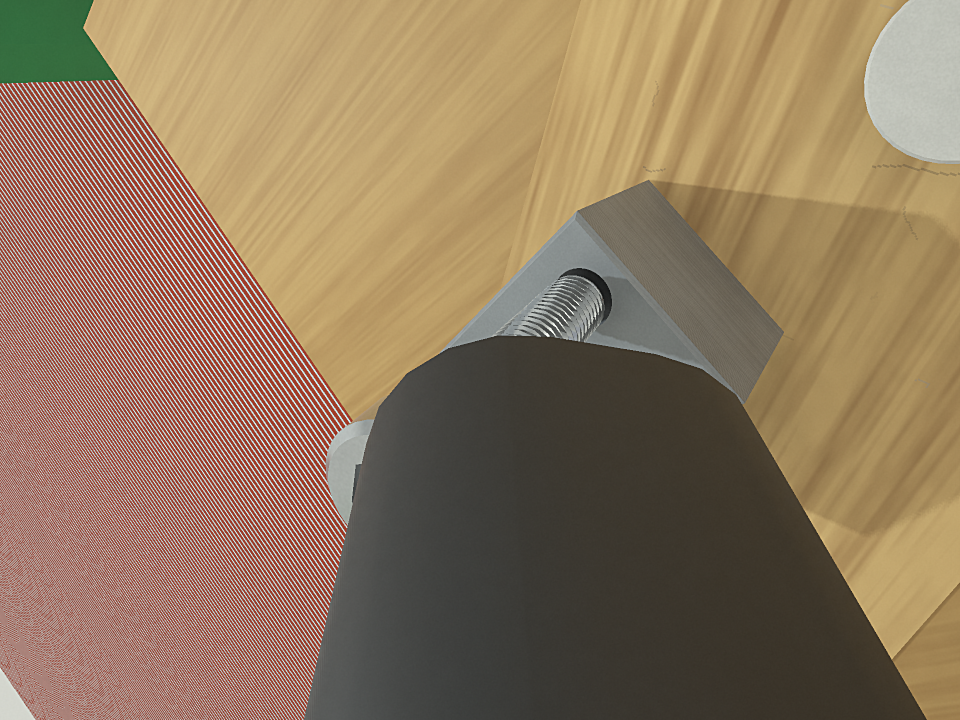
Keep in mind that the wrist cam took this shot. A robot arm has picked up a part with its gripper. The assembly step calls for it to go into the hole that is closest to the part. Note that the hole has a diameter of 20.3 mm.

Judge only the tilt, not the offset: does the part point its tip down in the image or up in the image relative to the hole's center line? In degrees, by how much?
Up, 2°

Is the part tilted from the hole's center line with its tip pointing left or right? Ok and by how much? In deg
Left, 6°

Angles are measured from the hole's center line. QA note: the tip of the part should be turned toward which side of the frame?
Right
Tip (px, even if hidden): x=574, y=304
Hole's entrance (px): x=581, y=299
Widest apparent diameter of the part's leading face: 58 px
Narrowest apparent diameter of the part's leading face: 52 px
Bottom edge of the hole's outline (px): x=579, y=328
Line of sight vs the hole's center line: 29°
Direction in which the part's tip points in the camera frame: [0.42, -0.39, 0.82]
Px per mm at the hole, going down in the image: 3.0
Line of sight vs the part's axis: 26°
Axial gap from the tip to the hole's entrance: 5.6 mm
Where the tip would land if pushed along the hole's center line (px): x=581, y=299
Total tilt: 7°
